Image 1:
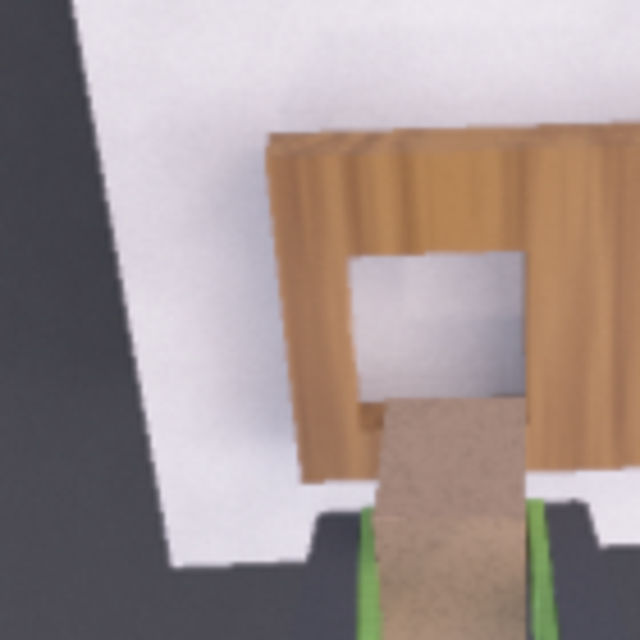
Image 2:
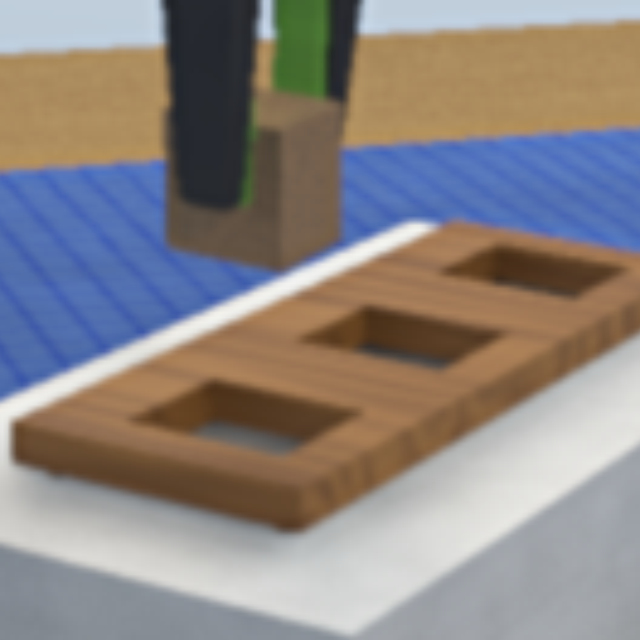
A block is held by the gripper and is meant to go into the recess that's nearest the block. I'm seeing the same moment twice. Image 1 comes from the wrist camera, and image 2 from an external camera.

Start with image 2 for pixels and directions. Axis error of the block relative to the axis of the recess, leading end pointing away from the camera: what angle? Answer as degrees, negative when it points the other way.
+4

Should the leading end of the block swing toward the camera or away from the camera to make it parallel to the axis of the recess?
toward

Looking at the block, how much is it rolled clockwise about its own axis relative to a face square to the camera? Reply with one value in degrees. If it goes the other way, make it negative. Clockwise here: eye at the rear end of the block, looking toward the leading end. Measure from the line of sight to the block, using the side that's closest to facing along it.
+34

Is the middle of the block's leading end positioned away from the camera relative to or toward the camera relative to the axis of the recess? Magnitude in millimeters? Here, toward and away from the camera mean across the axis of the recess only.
away, 1.4 mm

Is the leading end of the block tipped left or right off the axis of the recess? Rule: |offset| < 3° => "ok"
ok
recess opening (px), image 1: (440, 344)
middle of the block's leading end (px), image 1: (458, 464)
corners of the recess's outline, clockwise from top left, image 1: (344, 257), (527, 251), (528, 424), (358, 431)
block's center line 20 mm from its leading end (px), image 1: (452, 579)
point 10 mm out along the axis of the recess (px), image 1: (441, 387)
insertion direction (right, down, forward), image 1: [-0.08, -0.56, 0.82]
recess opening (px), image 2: (246, 416)
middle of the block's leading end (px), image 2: (254, 245)
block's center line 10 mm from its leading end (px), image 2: (253, 181)
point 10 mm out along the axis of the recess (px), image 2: (246, 353)
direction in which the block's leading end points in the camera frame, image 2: [-0.01, 0.94, 0.35]
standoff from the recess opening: 26.3 mm
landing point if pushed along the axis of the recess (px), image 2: (253, 413)
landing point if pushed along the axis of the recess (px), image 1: (452, 344)
